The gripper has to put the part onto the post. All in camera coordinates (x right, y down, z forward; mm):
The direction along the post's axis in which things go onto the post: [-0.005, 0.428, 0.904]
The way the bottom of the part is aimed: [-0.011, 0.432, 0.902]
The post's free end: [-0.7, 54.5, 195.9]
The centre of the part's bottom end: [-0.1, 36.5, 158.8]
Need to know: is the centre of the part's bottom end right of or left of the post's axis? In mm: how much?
0 mm
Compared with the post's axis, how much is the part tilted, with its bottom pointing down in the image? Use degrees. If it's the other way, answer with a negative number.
0.2
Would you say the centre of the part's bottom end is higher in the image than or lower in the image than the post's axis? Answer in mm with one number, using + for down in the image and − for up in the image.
0
